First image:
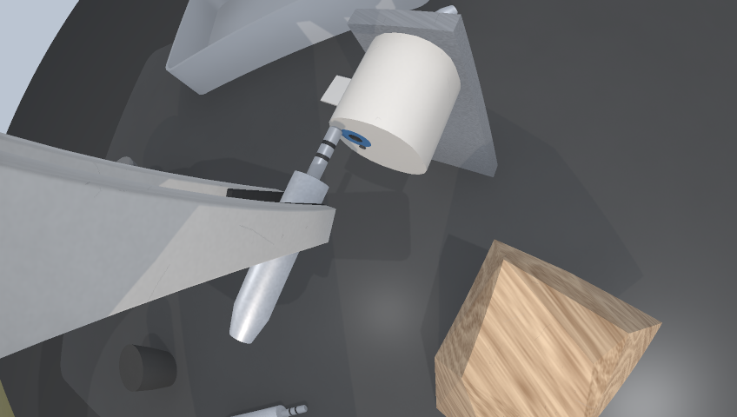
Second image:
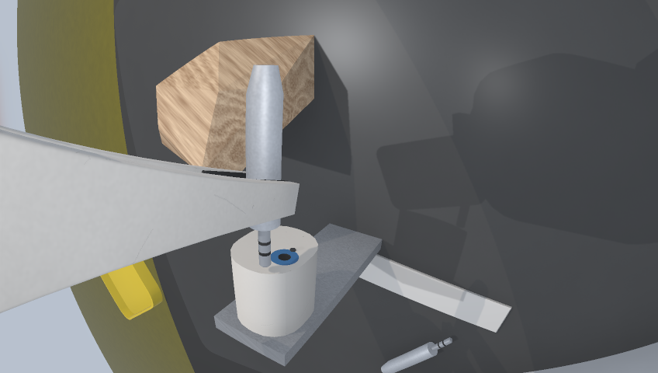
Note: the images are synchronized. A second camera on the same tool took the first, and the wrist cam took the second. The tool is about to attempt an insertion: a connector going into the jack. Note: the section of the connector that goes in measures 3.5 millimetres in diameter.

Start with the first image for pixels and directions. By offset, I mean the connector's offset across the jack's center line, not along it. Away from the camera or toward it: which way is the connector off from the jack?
toward

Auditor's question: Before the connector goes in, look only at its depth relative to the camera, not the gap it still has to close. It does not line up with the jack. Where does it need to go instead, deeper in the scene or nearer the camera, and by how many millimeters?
Deeper in the scene, 7.8 mm

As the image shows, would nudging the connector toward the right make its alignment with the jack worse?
No

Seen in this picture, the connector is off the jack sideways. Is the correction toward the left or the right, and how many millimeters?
Toward the right, 5.4 mm

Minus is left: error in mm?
-5.4 mm
